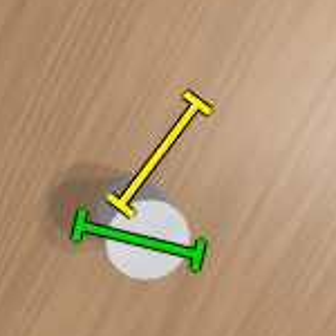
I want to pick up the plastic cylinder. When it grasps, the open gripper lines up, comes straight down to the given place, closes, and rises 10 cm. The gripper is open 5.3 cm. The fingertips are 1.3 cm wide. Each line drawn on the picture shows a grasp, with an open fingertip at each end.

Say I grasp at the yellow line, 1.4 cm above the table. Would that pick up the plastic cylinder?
No.
